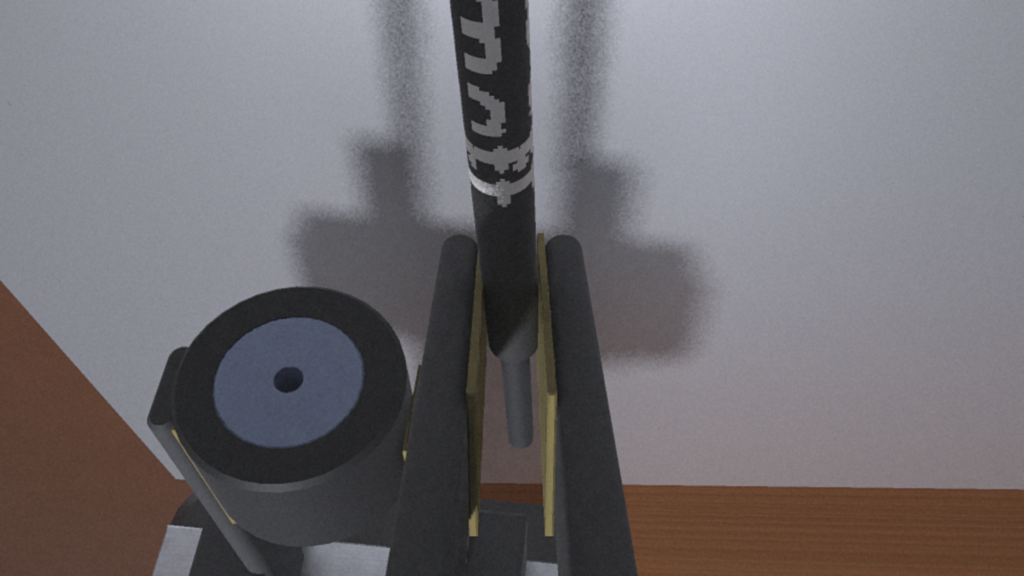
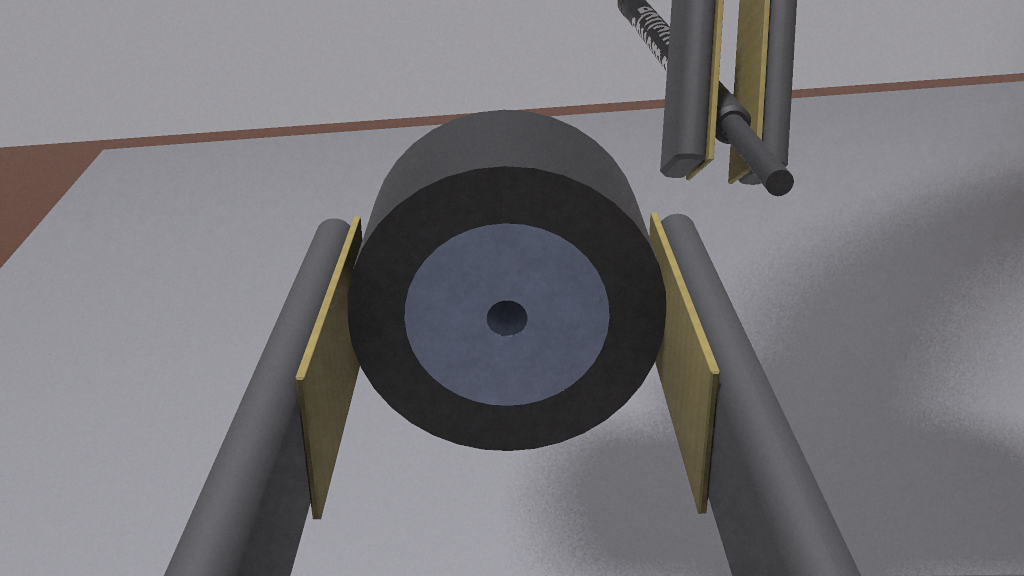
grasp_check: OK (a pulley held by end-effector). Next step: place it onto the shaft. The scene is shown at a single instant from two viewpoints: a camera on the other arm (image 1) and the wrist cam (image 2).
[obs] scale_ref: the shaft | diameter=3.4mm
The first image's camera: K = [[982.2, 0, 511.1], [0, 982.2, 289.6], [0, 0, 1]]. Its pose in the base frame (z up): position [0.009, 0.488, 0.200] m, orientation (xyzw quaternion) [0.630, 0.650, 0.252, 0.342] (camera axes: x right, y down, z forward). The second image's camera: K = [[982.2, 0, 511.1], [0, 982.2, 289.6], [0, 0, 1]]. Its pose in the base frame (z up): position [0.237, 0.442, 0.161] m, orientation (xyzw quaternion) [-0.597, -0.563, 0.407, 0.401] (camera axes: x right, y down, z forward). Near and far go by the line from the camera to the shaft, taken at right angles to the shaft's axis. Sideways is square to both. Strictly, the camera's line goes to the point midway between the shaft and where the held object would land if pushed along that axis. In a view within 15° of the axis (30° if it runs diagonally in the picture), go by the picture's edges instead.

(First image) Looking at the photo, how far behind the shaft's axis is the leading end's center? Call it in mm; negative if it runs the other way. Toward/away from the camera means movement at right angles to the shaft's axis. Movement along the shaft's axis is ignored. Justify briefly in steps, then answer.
The first image: leading end at x=288, y=379, shaft at x=520, y=436
The second image: leading end at x=506, y=239, shaft at x=779, y=183
Let g be the gap along the axis, d the offset away from the first image's camera, and s the offset to the right in the first image
s ≈ -28.2 mm
In the first image it looks -10.3 mm out along the axis: 0.44 g - 0.87 d - 0.22 s = -10.3
In the second image it looks -15.3 mm out along the axis: 0.44 g + 0.38 d + 0.81 s = -15.3
Solving: g = 0.5 mm, d = 19.2 mm
So: 19.2

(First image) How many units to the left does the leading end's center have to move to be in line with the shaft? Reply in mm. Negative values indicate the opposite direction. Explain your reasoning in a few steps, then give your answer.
Leading end at x=288, y=379, shaft at x=520, y=436
Gap along the axis ≈ 0.6 mm
Pushed straight on, it lands at x=287, y=377
Its miss has a component of 208.3 px to the left
Scale that way ≈ 7.38 px/mm
Offset = 208.3 / 7.38 = 28.2 mm
So: -28.2
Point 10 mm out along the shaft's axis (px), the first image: x=523, y=468
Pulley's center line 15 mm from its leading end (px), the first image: x=308, y=427
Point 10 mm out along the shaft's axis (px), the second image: x=804, y=213
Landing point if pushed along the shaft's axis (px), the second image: x=505, y=238
